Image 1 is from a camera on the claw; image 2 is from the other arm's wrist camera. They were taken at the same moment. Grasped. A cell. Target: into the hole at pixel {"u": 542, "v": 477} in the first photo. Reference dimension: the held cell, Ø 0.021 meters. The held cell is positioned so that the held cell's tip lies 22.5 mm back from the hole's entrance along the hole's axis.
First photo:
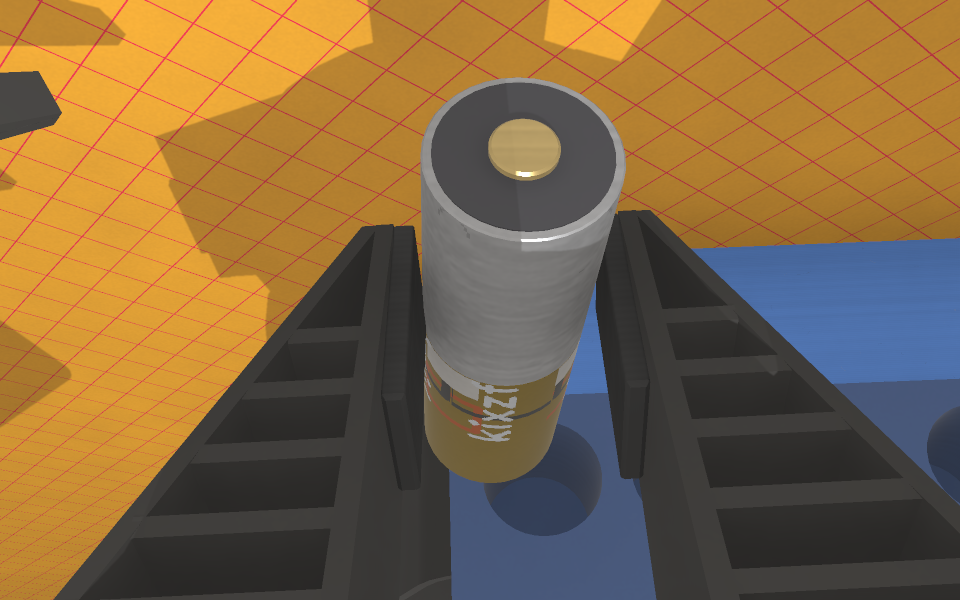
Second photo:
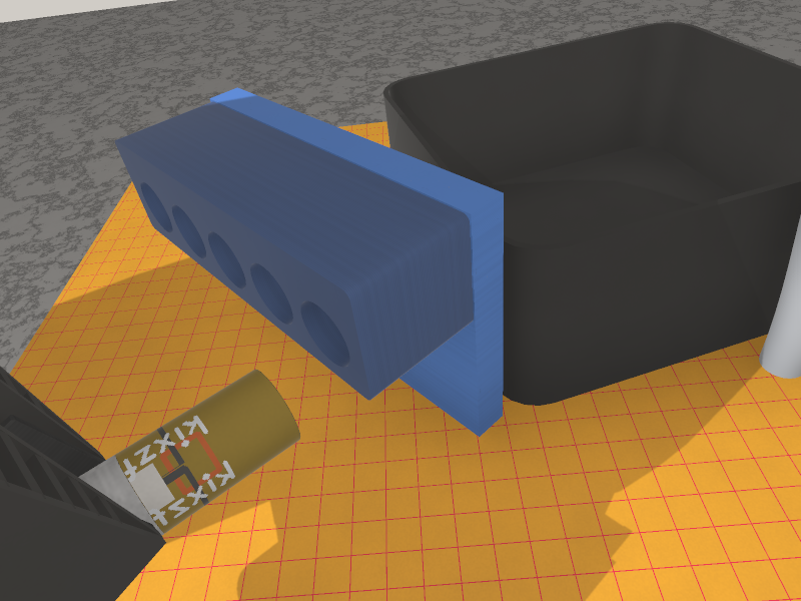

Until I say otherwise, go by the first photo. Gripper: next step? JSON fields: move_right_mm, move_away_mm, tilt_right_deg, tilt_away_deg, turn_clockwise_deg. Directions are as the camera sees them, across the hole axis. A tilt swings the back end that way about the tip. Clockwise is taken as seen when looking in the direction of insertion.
{"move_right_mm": 9.4, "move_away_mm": -1.1, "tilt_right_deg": -3, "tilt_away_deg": -1, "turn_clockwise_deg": 0}
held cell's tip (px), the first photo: (489, 421)
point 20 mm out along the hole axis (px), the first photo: (546, 436)
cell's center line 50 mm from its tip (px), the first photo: (510, 257)
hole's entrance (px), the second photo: (324, 334)
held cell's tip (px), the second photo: (277, 404)
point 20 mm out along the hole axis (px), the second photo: (264, 375)
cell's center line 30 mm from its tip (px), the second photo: (166, 476)
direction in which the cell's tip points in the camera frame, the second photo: [0.77, -0.48, 0.42]
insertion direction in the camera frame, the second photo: [0.73, -0.50, 0.47]
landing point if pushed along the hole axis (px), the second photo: (346, 355)
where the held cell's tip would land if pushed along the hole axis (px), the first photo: (490, 469)
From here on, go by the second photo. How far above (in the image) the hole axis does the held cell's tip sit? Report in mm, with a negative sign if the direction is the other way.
-8
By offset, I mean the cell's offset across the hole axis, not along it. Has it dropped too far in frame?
Yes
